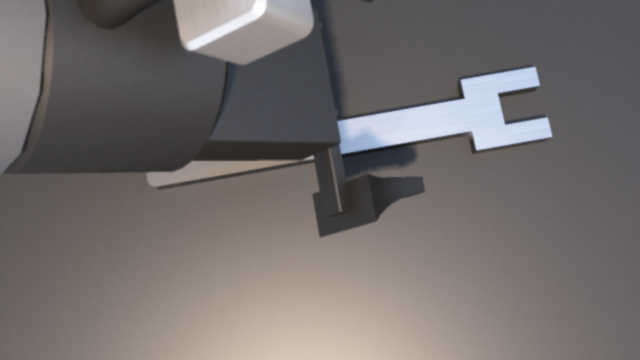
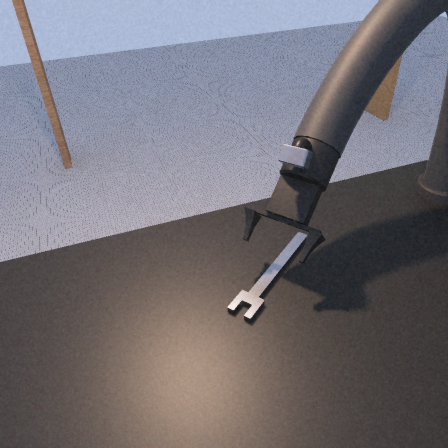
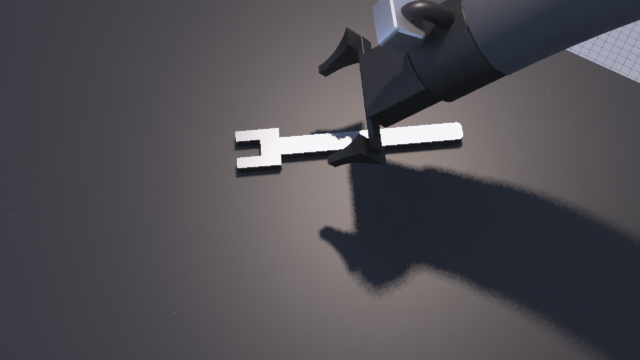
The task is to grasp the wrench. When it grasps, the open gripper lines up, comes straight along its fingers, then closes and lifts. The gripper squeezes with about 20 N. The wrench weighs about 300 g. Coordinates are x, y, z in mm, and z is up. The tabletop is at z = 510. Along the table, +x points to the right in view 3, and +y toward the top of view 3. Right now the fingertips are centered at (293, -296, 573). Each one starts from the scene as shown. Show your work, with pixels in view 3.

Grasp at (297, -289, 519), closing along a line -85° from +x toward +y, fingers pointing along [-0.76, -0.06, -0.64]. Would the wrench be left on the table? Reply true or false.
Open fingertips: (327, 102) and (335, 181)
Their height above the table: 9 mm
Way in: clear.
The fingers overlap it by 7 mm from their tips.
Width at the pads: 16 mm
Once gripped, the pads press on it head-on.
Weight: about 300 g
Center of mass: (339, 143)
The pads can hold that.
Answer: false

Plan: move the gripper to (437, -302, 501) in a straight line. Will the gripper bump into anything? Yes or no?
Path of the gripper's tip: (326, 115) to (487, 162)
Height above the table: 63 mm to -9 mm
After 134 mm, a finger hits the table at (458, 116).
Answer: Yes

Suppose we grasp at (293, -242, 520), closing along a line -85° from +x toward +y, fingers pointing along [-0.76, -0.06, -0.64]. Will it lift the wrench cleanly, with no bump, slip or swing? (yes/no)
Open fingertips: (323, 59) and (330, 134)
Their height above the table: 10 mm
Way in: a finger hits the wrench at (337, 135).
Answer: no

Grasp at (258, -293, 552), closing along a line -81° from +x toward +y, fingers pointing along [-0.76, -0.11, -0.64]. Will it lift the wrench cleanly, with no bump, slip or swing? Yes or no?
Open fingertips: (279, 86) and (291, 167)
Their height above the table: 42 mm
Way in: clear.
Between the pads: nothing. They close 38 mm to the side of it.
Answer: No

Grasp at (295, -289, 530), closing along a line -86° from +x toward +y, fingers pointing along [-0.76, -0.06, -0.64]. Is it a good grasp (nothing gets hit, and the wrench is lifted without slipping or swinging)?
Open fingertips: (325, 96) and (332, 176)
Their height above the table: 20 mm
Way in: clear.
Between the pads: nothing. They close 8 mm to the side of it.
Answer: No
